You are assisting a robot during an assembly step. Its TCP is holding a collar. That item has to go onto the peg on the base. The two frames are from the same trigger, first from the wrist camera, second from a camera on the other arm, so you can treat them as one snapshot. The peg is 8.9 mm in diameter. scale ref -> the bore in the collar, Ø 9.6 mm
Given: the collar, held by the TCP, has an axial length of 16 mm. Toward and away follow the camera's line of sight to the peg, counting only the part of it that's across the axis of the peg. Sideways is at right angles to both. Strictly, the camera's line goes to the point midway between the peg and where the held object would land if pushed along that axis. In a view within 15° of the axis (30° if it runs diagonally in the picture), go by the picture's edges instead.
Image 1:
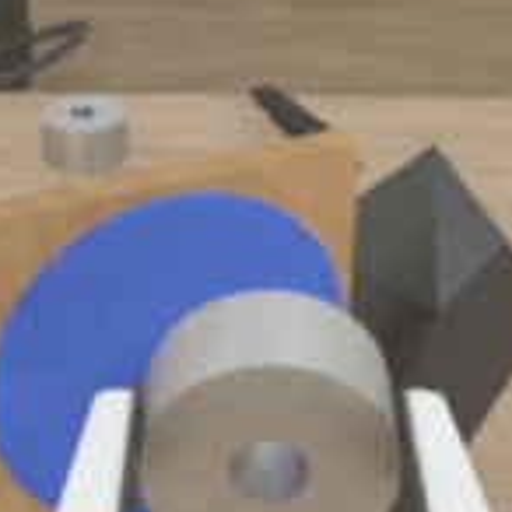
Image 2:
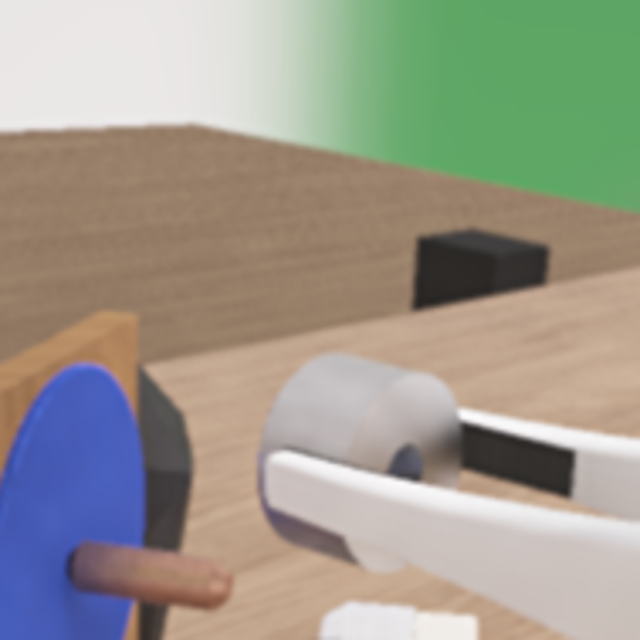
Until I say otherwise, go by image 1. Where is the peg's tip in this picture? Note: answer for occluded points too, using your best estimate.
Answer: [229, 473]

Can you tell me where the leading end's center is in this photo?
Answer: [267, 392]

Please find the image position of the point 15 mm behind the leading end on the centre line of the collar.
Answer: [269, 466]

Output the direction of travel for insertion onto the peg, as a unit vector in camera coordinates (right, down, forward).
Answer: [-0.41, -0.53, 0.75]

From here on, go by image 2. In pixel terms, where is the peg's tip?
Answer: [228, 587]

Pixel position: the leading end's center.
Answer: [322, 451]

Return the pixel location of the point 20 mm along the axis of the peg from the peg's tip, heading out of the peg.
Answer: [345, 604]

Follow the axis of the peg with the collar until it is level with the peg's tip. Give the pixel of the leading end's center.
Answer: [228, 438]

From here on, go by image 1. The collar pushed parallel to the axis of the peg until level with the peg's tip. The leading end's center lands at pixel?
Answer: [217, 332]

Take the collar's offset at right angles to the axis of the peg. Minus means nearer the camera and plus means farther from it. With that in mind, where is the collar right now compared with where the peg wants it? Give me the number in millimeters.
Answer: -24 mm

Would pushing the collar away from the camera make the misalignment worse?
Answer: No

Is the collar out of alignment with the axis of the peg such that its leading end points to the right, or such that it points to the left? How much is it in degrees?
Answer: Right, 22°

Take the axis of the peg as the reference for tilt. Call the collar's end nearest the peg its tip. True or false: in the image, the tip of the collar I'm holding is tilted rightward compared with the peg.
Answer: True

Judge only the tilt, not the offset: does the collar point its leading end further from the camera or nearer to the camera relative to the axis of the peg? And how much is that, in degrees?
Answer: Further, 14°

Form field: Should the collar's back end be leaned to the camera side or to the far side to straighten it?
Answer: The back end should be leaned 14° to the far side.
